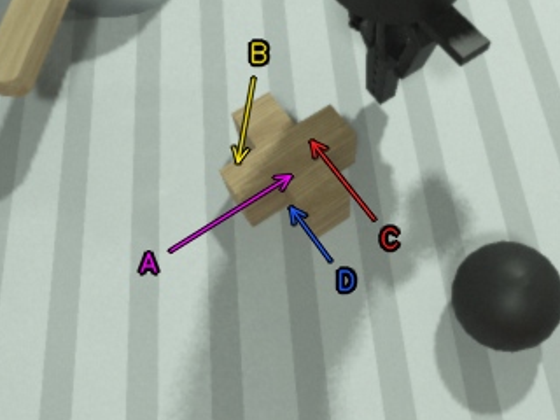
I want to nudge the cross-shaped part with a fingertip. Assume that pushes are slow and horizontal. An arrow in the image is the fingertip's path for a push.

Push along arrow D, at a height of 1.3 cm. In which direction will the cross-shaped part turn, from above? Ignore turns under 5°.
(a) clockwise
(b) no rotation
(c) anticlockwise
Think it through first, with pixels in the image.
The push goes from (330, 260) to (291, 208).
In the image, it goes mostly up.
The center of mass is at (291, 166).
The push's line passes left of the center of mass.
Pushing up, left of the center of mass, turns it clockwise.
Answer: a
